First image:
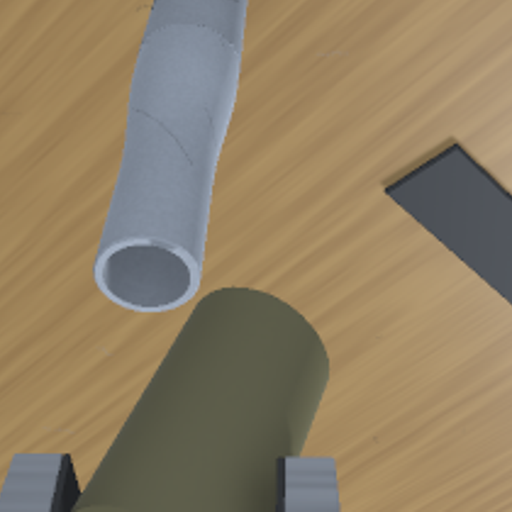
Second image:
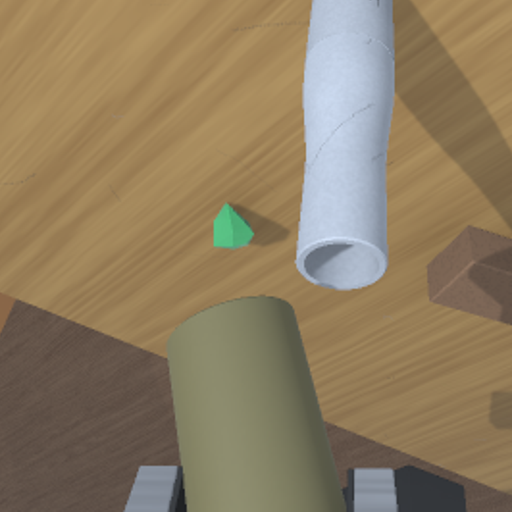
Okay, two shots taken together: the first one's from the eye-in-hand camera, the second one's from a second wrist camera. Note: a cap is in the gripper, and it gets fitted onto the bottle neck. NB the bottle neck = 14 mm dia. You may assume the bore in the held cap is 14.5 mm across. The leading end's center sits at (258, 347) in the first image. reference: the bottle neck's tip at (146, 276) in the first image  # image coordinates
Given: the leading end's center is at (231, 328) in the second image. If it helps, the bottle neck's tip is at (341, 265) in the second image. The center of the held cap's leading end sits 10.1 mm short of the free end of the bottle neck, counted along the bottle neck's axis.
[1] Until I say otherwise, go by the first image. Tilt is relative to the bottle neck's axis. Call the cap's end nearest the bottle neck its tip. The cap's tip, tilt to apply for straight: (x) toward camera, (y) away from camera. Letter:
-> x
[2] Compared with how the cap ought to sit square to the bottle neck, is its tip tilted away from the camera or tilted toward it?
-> Away from the camera
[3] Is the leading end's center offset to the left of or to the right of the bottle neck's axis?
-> Right
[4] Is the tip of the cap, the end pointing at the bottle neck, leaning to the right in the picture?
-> Yes
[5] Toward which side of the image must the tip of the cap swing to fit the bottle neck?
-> Left
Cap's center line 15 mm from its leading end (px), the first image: (204, 458)
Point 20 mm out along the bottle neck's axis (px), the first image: (116, 427)
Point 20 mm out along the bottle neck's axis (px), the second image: (335, 403)
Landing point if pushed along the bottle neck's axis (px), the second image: (242, 264)
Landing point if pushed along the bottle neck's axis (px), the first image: (262, 277)
